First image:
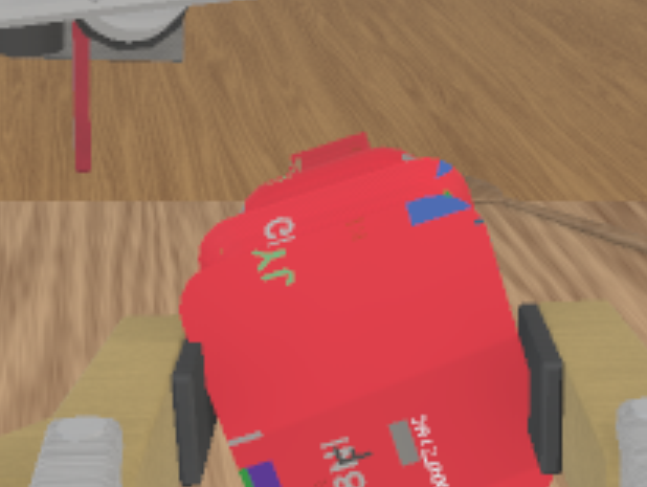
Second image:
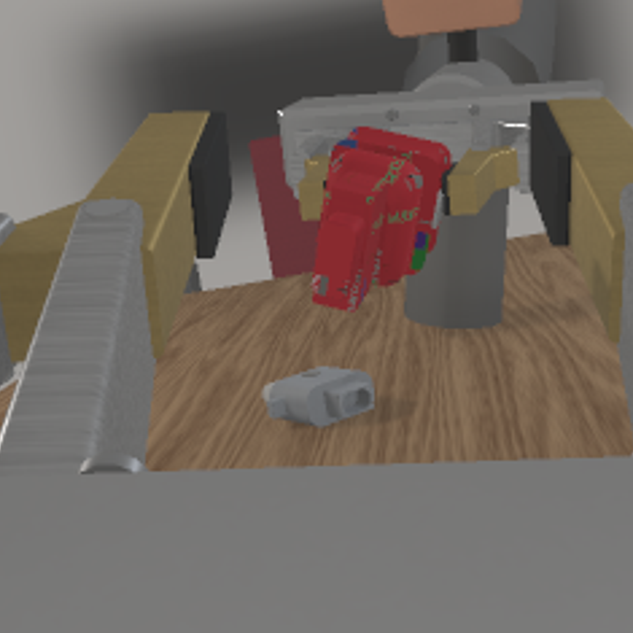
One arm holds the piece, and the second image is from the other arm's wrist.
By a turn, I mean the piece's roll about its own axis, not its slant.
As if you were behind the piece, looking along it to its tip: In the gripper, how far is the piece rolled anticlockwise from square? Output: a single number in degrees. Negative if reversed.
+15.7
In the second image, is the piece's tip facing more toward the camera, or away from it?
Toward
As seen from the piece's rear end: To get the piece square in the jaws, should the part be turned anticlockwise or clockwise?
Clockwise
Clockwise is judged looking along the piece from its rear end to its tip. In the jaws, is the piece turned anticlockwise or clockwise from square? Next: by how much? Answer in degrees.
Anticlockwise, 15.7°
